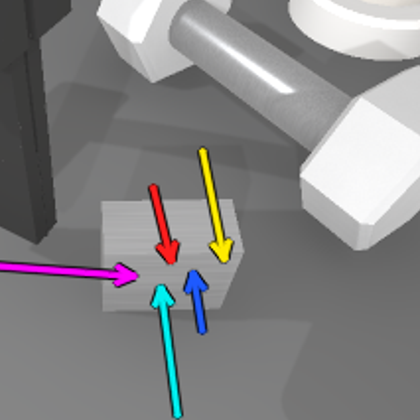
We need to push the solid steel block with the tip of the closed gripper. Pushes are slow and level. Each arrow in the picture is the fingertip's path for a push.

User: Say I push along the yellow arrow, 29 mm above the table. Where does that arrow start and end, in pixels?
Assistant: From (202, 151) to (224, 258)

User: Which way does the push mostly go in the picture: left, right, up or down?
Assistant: down

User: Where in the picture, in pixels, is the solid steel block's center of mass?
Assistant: (163, 257)

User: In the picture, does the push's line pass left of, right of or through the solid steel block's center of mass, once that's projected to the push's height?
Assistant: Right of it

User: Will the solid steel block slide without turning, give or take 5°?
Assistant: No.
